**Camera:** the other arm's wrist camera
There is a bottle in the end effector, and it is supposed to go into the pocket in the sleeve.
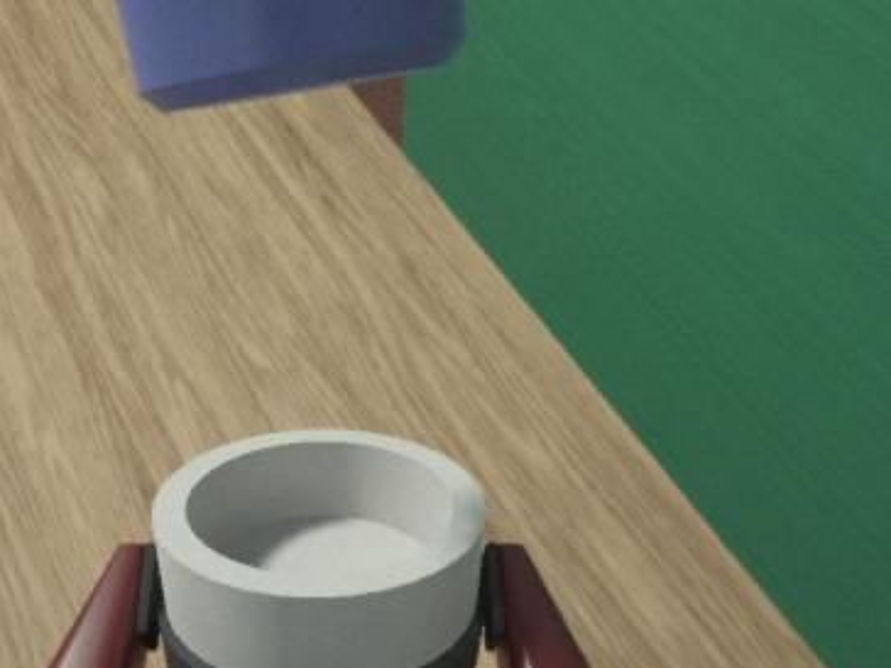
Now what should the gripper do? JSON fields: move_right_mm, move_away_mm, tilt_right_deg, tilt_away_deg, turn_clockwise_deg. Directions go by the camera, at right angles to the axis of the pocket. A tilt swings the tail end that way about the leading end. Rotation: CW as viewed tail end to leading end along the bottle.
{"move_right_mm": 0.7, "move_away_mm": 4.7, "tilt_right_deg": 8, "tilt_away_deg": -5, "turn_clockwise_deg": 0}
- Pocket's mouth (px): (319, 499)
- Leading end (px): (304, 89)
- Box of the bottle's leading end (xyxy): [161, 65, 449, 113]
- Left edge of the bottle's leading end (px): (163, 113)
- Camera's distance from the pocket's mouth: 12.3 cm
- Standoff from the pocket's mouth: 53.6 mm
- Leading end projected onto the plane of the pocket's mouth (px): (315, 515)
